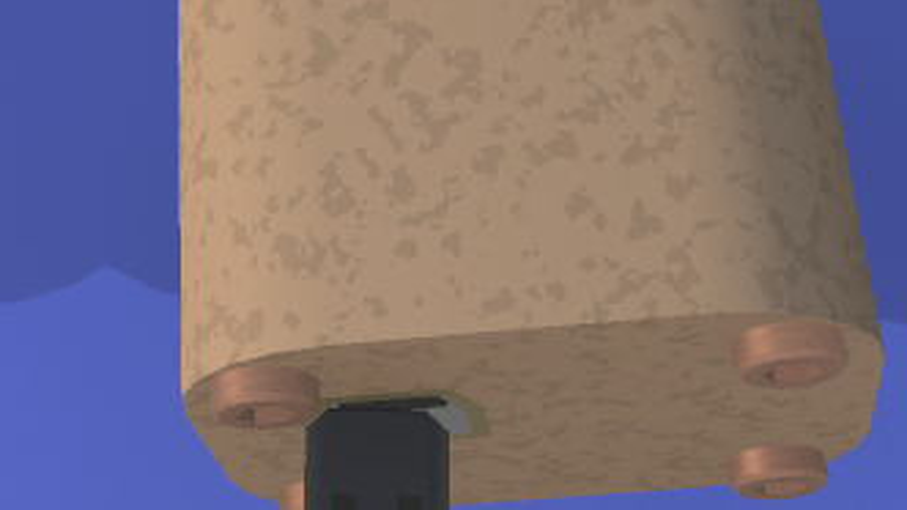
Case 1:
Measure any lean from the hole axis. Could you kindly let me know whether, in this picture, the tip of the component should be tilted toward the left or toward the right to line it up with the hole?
The tip should be tilted toward the left.
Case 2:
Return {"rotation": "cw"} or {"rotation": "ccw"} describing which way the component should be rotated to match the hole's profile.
{"rotation": "ccw"}
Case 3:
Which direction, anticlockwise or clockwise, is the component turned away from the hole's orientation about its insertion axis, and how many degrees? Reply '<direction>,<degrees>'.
clockwise,7
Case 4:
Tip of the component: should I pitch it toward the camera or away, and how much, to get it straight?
Toward, 3°
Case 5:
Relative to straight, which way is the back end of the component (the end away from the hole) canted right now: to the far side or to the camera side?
Camera side
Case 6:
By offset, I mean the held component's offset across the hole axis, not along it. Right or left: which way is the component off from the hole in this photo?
It's off to the left.
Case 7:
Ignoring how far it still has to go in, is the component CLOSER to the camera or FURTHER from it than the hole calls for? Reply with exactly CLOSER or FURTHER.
CLOSER
